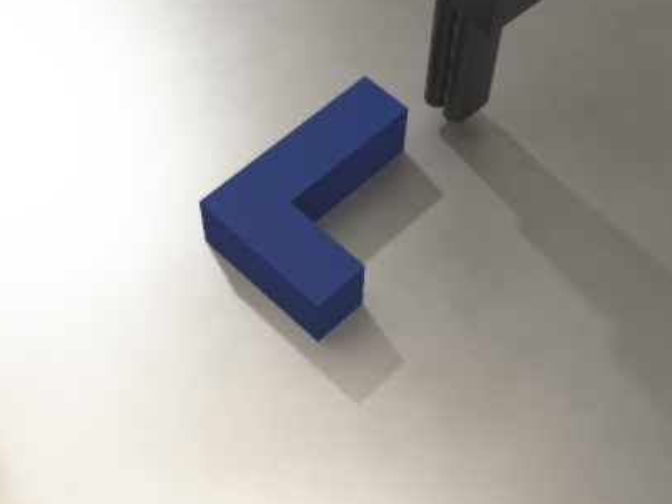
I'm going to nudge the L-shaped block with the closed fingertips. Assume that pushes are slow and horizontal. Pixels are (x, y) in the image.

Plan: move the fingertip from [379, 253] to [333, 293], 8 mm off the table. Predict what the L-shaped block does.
It slides, and turns clockwise by about 20° (seen from above).
